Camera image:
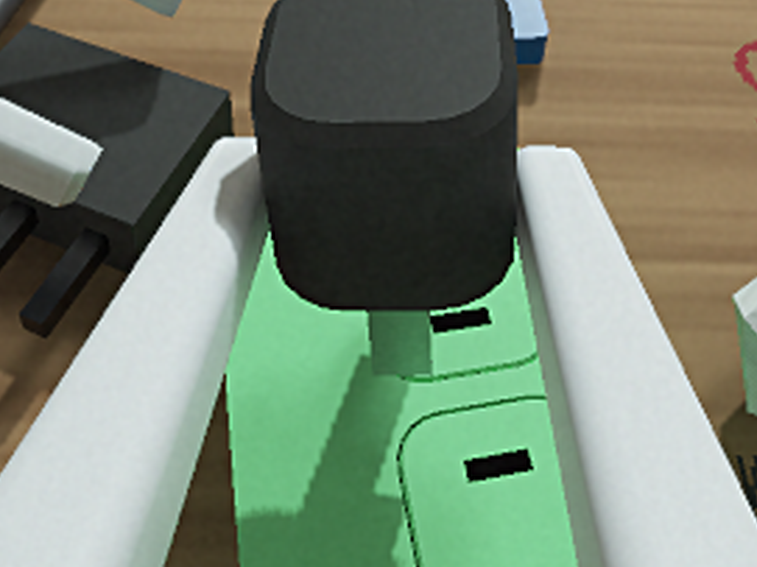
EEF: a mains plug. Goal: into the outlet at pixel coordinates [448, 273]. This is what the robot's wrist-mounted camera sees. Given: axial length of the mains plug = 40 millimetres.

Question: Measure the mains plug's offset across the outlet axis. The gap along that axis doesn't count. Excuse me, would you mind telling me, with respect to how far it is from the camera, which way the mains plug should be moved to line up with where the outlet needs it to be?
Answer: Farther from the camera
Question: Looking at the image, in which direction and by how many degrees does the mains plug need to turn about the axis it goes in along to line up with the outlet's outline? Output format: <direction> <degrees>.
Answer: counterclockwise 12.9
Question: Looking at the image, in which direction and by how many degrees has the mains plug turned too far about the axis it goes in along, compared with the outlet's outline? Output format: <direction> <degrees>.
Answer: clockwise 12.9
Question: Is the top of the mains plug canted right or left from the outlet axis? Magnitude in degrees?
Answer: 5.8 deg left
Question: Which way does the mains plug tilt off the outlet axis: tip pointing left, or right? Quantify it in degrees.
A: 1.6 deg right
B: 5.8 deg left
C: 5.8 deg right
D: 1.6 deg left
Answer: C
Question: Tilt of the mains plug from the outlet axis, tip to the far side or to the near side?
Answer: near side
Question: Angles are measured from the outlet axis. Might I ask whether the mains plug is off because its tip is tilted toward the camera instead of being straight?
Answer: Yes
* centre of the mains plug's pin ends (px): (404, 321)
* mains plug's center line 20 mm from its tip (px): (395, 193)
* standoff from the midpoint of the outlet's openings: 0.61 cm
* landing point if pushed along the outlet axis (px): (402, 350)
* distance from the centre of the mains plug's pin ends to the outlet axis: 1.16 cm
